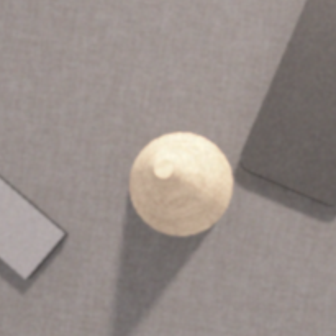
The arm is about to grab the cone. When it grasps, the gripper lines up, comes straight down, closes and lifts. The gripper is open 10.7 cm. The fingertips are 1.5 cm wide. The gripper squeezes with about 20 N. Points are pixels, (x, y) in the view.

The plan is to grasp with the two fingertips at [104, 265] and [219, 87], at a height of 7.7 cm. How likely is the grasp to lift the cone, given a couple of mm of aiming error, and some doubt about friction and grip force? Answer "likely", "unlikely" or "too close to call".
likely
